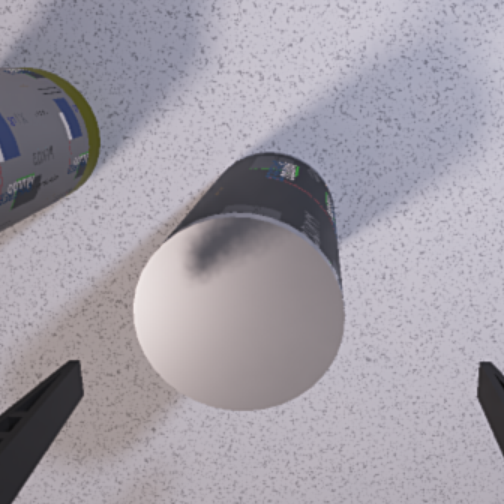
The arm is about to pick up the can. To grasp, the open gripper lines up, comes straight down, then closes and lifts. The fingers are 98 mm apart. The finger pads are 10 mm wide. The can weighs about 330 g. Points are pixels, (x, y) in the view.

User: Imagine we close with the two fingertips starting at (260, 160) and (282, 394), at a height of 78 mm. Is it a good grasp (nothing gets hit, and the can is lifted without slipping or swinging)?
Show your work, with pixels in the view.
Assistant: Way in: clear.
The fingers overlap it by 44 mm from their tips.
Width at the pads: 65 mm
Once gripped, the pads press on it head-on.
Weight: about 330 g
Center of mass: (259, 253), 6 mm horizontally from the middle of where it's gripped
The pads can hold that.
Answer: Yes.
